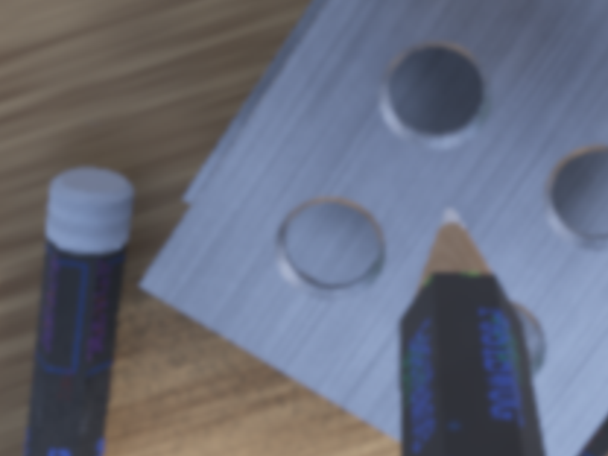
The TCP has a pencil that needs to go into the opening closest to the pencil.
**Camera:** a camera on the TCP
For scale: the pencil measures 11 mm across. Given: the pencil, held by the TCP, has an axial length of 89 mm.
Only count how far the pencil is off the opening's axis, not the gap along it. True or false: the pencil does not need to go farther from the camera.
True

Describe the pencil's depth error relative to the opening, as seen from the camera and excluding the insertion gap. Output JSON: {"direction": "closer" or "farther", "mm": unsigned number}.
{"direction": "farther", "mm": 3.7}

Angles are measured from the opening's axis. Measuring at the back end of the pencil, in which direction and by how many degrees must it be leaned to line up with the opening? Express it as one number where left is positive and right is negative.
+4°

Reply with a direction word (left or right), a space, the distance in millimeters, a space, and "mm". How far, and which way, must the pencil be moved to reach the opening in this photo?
left 2.7 mm
